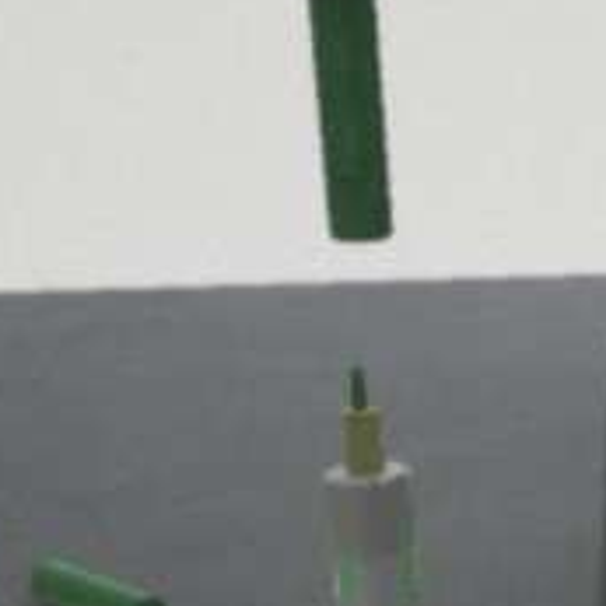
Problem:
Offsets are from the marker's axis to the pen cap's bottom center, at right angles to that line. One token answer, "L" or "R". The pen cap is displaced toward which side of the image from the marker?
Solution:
R
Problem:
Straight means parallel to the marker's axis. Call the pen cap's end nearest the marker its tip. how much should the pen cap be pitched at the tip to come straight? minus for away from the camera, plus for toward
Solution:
+5°
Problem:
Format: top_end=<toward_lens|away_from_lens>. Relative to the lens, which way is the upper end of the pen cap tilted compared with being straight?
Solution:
top_end=toward_lens
